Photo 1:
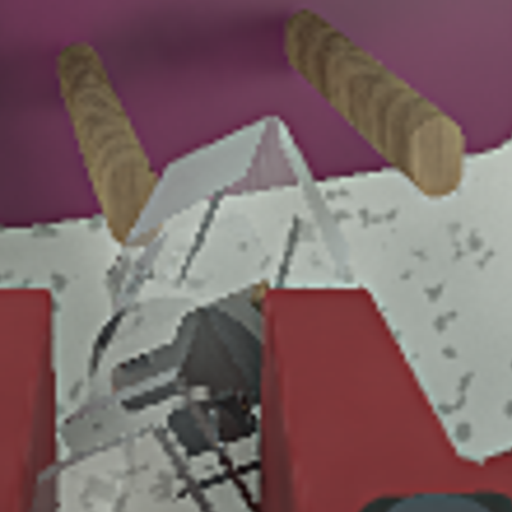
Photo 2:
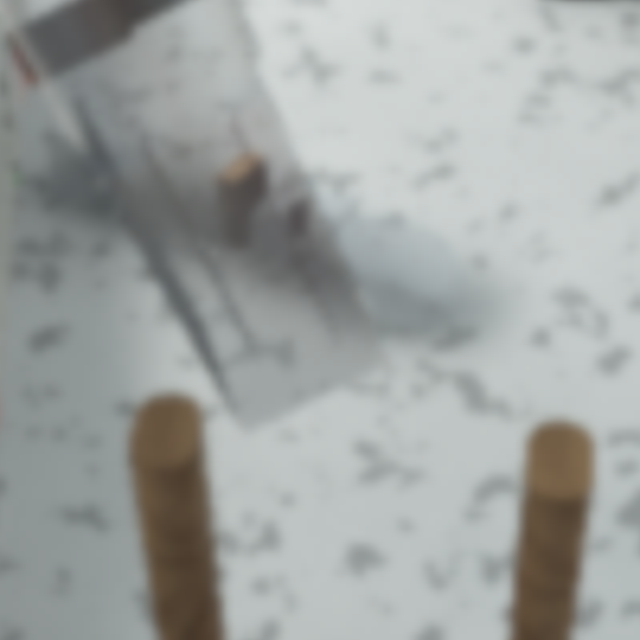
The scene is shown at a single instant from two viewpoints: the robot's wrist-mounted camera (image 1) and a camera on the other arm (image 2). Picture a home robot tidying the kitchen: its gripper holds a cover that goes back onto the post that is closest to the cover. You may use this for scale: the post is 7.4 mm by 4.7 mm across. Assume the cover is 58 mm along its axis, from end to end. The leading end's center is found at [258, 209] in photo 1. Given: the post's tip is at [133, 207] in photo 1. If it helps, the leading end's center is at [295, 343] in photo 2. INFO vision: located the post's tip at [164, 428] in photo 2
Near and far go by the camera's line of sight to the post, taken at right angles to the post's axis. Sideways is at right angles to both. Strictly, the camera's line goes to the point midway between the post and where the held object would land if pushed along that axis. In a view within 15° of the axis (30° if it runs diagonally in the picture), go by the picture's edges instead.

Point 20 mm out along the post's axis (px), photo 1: [169, 295]
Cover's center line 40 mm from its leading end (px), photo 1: [163, 475]

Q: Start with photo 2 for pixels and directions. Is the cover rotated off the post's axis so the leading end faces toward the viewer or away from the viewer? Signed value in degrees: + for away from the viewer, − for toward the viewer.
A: -4

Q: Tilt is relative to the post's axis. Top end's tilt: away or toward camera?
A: away
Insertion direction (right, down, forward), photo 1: [-0.14, -0.21, 0.97]

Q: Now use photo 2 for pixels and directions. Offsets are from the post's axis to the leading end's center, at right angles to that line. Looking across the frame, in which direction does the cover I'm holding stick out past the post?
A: To the right.

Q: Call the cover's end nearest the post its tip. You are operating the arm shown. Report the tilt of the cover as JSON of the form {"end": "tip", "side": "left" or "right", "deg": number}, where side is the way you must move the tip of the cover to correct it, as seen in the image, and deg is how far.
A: {"end": "tip", "side": "left", "deg": 19}

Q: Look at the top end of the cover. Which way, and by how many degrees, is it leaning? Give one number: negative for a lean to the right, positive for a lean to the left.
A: +19°
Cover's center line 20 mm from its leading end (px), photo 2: [165, 90]

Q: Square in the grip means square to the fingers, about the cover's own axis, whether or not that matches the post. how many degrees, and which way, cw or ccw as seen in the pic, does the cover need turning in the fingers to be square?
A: 29° cw

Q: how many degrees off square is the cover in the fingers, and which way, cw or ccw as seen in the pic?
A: 29° ccw
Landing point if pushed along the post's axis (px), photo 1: [239, 180]

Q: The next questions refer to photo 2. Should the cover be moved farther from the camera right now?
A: Yes

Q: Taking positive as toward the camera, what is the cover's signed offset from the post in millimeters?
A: +1.3 mm
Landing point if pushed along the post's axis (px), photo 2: [299, 429]

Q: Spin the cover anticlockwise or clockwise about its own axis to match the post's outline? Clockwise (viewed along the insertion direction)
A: Clockwise
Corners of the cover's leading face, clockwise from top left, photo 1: [163, 165], [278, 111], [354, 252], [240, 301]
